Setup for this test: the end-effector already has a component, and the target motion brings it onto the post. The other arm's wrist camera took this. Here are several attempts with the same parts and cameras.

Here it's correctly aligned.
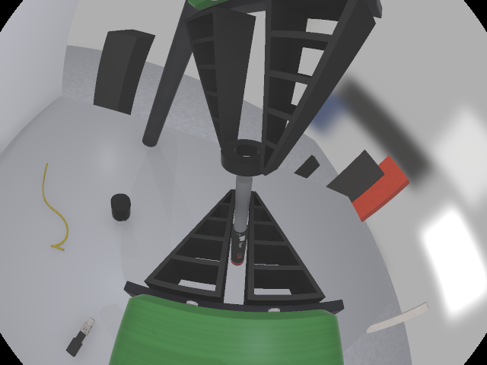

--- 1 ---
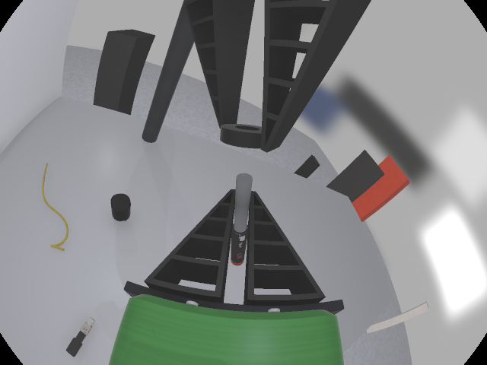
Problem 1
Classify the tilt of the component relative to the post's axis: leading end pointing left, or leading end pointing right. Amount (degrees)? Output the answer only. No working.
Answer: left, 2 degrees
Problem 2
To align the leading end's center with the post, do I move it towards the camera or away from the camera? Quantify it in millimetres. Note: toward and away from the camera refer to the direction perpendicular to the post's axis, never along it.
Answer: towards, 1.9 mm
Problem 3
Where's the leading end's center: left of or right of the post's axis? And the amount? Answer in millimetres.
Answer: left, 0.9 mm
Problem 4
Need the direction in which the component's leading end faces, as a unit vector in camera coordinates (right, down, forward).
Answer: [-0.10, 0.89, 0.44]

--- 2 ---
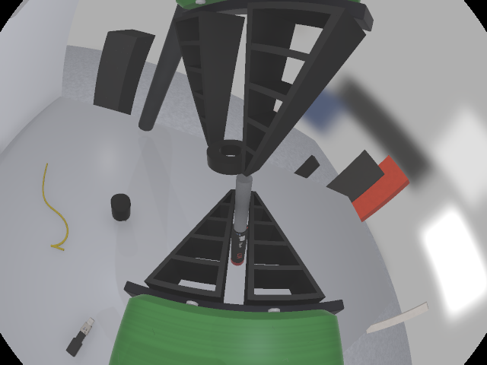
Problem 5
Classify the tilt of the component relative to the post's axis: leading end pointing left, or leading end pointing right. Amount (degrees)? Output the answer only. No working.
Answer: 0 degrees
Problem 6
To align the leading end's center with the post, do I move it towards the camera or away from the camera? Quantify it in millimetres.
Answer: towards, 5.6 mm
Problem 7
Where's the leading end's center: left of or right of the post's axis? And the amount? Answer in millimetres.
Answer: left, 10.1 mm
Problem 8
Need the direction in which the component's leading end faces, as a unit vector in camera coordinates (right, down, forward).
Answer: [-0.06, 0.77, 0.64]

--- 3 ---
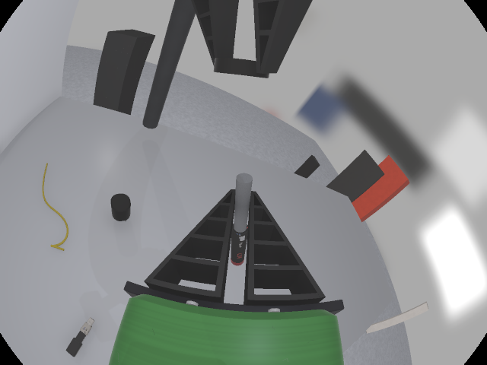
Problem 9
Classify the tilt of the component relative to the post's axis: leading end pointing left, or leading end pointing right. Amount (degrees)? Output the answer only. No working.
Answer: left, 4 degrees
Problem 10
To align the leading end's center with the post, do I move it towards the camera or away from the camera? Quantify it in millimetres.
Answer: towards, 12.7 mm
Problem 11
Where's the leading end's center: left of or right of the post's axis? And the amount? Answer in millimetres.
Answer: left, 6.7 mm
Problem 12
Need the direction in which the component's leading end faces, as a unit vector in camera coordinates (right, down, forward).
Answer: [-0.13, 0.80, 0.59]

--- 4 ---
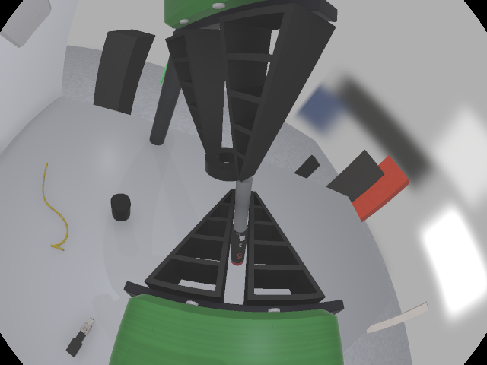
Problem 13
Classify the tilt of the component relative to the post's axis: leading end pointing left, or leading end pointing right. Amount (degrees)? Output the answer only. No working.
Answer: left, 4 degrees
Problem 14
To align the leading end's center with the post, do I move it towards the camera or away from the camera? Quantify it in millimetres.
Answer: towards, 6.8 mm
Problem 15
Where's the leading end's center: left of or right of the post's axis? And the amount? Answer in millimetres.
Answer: left, 12.4 mm
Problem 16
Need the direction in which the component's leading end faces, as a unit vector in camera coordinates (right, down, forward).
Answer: [-0.13, 0.79, 0.60]

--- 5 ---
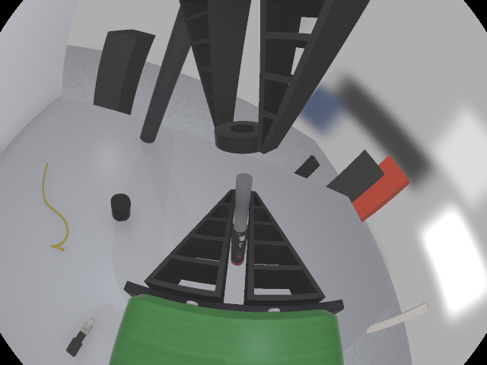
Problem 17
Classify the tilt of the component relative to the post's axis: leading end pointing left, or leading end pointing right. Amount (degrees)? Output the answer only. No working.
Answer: right, 4 degrees
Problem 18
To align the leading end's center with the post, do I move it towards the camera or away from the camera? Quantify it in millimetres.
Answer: away, 3.3 mm
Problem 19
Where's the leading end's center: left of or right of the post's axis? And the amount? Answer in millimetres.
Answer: left, 2.9 mm
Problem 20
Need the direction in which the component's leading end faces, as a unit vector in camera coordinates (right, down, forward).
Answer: [0.00, 0.82, 0.58]

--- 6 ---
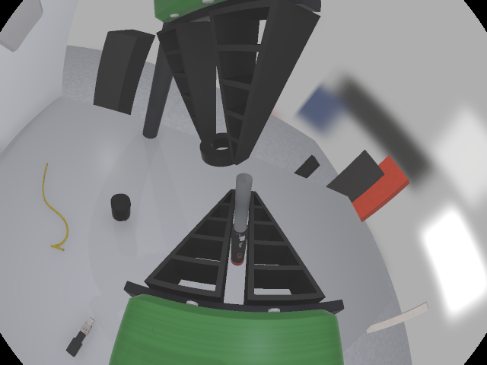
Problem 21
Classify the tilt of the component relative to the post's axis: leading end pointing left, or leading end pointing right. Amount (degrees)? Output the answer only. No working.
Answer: right, 4 degrees
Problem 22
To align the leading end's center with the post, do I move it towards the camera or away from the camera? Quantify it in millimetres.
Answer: towards, 17.6 mm
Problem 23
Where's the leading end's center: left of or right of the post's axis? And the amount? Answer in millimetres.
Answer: left, 16.2 mm
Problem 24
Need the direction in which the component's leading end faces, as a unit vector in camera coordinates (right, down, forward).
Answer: [0.00, 0.70, 0.71]

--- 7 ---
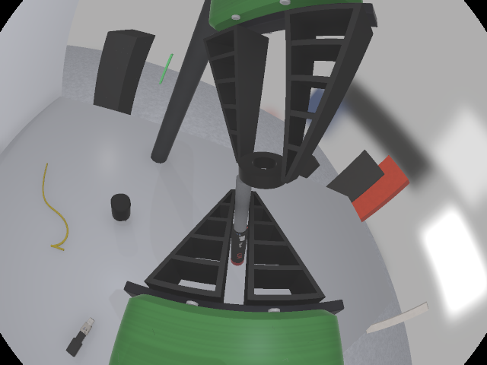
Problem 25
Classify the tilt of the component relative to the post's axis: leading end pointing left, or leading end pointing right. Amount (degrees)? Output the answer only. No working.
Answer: right, 5 degrees
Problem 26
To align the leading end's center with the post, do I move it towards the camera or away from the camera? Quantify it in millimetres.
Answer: away, 4.9 mm
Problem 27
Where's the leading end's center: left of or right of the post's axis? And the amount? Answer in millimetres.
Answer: right, 12.6 mm
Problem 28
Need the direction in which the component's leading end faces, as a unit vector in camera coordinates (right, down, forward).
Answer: [0.01, 0.82, 0.57]
